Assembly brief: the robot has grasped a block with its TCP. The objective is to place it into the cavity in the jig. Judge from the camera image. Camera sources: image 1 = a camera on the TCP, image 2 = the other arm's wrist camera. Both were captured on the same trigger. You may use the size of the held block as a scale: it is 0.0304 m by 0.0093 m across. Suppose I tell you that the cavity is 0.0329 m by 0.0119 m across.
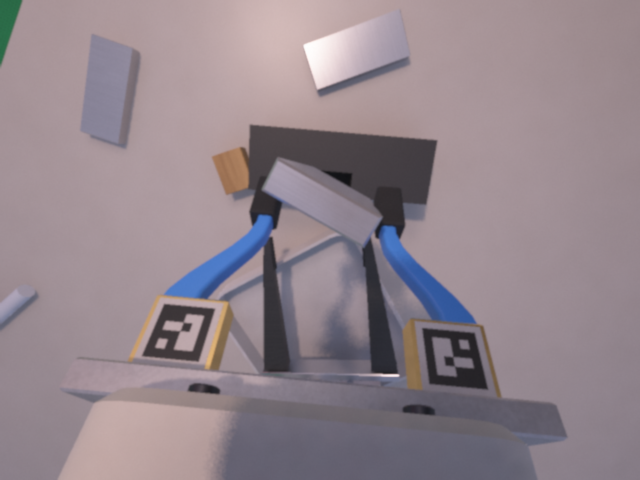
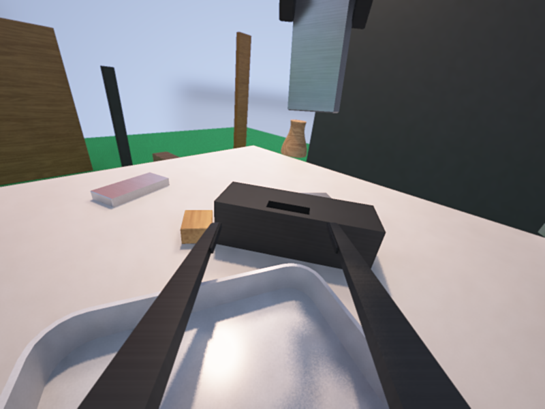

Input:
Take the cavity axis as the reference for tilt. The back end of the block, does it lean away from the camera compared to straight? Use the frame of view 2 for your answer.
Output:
Yes

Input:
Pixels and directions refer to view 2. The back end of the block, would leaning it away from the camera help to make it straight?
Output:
No

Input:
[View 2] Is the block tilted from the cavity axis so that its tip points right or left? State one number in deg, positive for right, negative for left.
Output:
+4

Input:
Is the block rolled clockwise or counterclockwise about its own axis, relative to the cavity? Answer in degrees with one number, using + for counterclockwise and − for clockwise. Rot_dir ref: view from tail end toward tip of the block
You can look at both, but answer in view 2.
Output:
-24

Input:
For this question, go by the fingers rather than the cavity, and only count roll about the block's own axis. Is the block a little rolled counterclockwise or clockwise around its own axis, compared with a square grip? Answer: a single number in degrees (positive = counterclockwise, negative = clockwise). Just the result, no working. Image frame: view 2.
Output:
-24

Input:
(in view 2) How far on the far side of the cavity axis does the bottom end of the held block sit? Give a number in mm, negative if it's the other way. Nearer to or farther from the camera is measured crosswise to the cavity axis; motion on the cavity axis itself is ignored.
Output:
-0.8
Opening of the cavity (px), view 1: [327, 179]
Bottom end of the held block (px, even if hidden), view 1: [336, 191]
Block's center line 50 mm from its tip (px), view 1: [328, 198]
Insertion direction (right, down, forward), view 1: [0.04, -0.25, 0.97]
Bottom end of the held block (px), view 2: [312, 111]
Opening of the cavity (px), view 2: [288, 207]
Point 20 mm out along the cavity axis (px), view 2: [292, 183]
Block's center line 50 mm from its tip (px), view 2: [323, 8]
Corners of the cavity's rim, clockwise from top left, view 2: [268, 200], [310, 207], [309, 214], [265, 207]
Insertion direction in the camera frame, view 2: [-0.11, 0.87, 0.48]
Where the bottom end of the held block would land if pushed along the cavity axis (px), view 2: [295, 209]
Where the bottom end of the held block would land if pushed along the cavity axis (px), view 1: [335, 181]

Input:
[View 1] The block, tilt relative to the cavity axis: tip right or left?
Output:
Right

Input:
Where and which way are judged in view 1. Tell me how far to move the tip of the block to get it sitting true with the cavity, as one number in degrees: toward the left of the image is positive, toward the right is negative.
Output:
4°
